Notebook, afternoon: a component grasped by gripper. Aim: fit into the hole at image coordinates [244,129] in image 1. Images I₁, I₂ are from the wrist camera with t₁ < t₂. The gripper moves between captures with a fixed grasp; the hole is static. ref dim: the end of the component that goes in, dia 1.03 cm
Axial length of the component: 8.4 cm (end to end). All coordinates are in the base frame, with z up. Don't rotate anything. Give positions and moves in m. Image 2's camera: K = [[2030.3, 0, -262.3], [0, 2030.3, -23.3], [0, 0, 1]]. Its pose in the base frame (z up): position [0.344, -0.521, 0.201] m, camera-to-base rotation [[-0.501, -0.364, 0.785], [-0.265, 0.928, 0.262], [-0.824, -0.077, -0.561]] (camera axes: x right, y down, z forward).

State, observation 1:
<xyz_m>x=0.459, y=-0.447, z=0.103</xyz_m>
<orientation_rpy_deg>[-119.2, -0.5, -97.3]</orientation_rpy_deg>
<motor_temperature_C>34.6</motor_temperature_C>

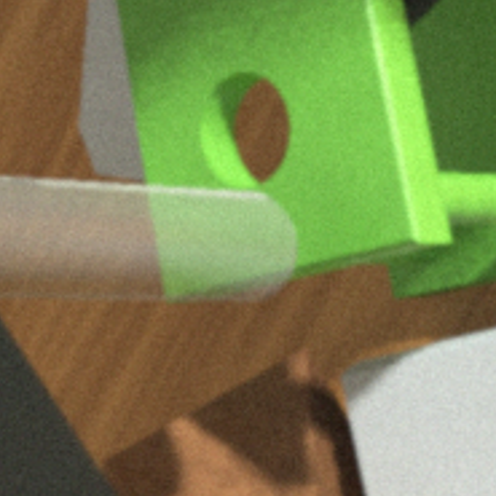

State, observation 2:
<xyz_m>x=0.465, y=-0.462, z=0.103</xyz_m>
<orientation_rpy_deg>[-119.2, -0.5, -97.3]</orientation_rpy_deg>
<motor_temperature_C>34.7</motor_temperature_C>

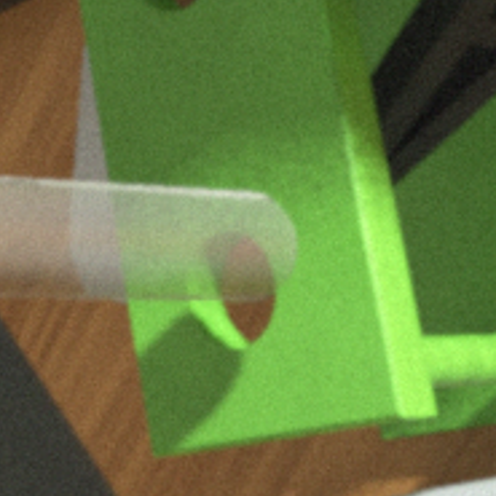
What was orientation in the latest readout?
[-119.2, -0.5, -97.3]
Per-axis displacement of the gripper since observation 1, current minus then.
x=0.006, y=-0.015, z=0.000
